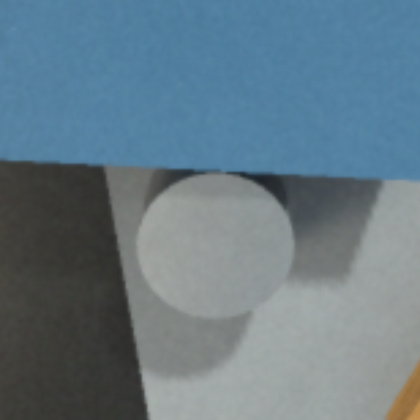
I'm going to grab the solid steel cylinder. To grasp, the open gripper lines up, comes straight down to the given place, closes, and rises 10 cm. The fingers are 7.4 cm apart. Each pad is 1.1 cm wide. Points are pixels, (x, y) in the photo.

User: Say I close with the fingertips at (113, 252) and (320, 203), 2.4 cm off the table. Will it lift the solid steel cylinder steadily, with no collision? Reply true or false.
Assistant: true
